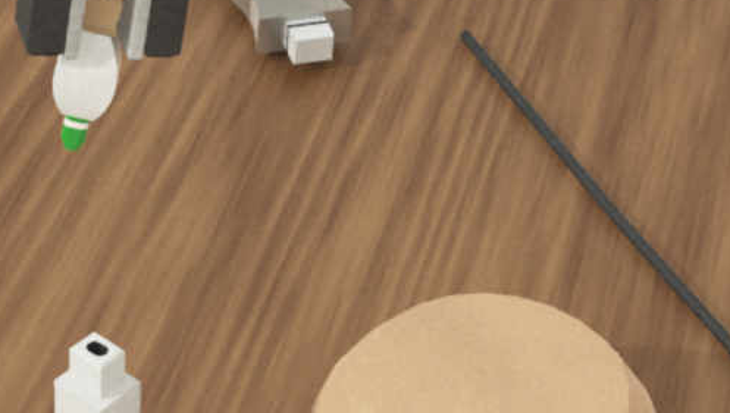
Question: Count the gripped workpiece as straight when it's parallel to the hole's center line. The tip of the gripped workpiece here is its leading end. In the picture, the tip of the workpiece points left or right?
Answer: left
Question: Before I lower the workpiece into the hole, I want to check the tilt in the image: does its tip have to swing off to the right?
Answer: Yes
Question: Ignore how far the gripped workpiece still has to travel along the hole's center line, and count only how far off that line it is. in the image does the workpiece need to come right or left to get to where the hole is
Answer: right
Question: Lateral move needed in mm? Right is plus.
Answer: 4.2 mm
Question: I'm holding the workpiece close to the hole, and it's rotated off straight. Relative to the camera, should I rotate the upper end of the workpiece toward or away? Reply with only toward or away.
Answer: toward
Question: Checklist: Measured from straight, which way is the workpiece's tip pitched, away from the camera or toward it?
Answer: The tip is pitched 9° toward the camera.
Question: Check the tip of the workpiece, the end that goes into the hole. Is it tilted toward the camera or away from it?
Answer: Toward the camera
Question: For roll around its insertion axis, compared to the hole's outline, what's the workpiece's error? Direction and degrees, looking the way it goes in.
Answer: Counterclockwise 37°
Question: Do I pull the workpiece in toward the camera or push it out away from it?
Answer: Push it out away from the camera, 4.7 mm.
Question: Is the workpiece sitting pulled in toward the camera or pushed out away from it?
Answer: Pulled in toward the camera, 4.7 mm.
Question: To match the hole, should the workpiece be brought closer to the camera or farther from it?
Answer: Farther
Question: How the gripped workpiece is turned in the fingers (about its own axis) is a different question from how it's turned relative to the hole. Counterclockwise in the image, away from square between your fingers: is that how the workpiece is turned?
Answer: No
